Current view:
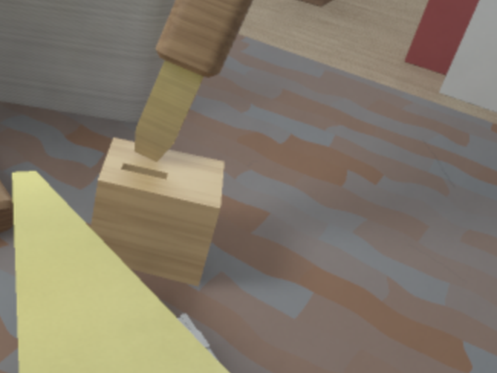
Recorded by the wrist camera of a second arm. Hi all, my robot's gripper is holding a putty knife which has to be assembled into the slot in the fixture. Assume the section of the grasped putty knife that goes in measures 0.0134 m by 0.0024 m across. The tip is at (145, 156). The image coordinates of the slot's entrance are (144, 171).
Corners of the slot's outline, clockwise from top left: (123, 162), (167, 172), (166, 179), (121, 169)
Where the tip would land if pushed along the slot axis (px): (145, 159)
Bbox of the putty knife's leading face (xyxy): [134, 150, 157, 162]
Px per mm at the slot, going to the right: 3.1
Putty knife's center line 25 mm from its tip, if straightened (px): (158, 91)

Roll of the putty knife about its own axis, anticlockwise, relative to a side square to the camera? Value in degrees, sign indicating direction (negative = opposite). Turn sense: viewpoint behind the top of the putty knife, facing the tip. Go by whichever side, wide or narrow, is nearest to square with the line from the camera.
-6

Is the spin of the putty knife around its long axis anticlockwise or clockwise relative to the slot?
Clockwise

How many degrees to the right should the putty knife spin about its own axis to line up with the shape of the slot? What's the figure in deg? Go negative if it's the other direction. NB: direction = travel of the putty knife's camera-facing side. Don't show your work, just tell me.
+9

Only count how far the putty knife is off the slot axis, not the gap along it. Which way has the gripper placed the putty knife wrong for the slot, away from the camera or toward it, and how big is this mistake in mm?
Away from the camera, 7 mm.

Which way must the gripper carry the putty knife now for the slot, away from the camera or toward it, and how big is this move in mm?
Toward the camera, 7 mm.
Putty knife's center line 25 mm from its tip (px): (174, 89)
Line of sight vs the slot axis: 57 deg

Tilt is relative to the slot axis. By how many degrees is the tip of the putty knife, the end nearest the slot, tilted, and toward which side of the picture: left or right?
11° to the left

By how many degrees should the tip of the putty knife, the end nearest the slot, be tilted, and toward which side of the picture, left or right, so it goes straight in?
11° to the right

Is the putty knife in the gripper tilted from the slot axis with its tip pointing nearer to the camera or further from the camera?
Nearer

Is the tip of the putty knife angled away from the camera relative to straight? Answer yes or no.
no
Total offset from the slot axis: 7 mm
